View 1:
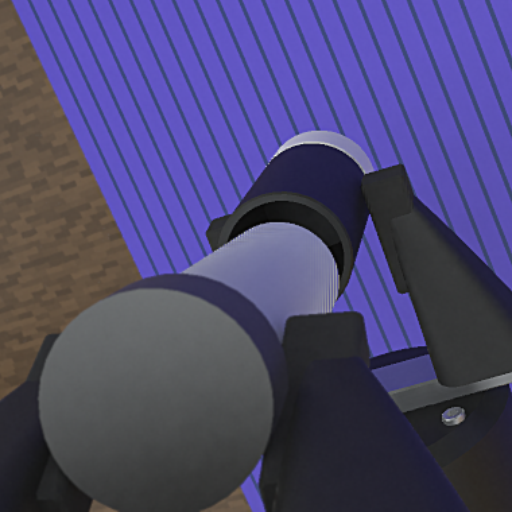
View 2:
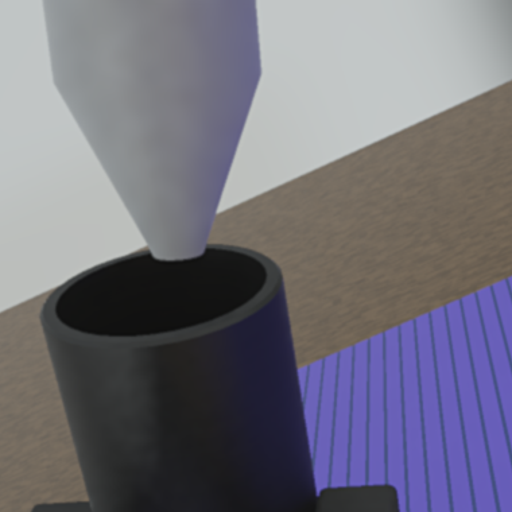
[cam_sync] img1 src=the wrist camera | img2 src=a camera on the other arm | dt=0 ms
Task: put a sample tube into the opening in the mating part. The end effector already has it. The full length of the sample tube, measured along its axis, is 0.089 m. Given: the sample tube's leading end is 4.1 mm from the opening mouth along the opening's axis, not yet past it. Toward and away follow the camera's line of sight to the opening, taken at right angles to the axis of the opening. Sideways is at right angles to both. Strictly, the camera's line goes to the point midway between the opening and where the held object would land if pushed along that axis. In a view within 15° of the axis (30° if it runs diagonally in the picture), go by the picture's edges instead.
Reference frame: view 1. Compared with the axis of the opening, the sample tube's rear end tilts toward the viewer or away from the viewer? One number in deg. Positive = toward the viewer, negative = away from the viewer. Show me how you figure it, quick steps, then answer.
Leading end at (296, 264)
50 mm back along its center line: (237, 323)
If it were straight, that would be at (242, 382)
The difference has a component of 49.7 px toward the viewer
At about 6.72 px/mm, that's 49.7 / 6.72 = 7.4 mm
Its rear end leans asin(7.4 / 50) = 9° that way, so its leading end points away from the viewer
So: +9

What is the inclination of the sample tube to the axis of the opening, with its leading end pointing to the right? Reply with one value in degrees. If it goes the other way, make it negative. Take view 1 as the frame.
+5

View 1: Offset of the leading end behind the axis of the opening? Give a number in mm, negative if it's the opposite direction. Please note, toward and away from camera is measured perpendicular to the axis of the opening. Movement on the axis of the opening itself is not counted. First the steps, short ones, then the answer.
View 1: leading end at (296, 264), opening at (284, 257)
View 2: leading end at (178, 253), opening at (162, 288)
Let g be the gap along the axis, d the offset away from view 1's camera, and s the offset to the right in view 1
s ≈ 2.4 mm
In view 1 it looks 0.2 mm out along the axis: 0.35 g + 0.94 d - 0.02 s = 0.2
In view 2 it looks 3.2 mm out along the axis: 0.92 g - 0.18 d - 0.34 s = 3.2
Solving: g = 4.1 mm, d = -1.3 mm
So: -1.3
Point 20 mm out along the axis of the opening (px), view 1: (266, 296)
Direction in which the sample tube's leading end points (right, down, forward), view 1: [0.02, -0.09, 1.00]
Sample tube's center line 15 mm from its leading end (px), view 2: (163, 107)
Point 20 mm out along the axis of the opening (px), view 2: (123, 103)
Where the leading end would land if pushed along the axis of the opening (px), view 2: (186, 289)
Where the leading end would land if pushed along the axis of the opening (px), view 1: (299, 257)

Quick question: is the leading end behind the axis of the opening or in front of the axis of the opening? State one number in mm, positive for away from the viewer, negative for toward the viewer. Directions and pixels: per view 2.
-1.4

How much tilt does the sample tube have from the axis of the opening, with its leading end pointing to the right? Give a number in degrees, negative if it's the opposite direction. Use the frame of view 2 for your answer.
-5
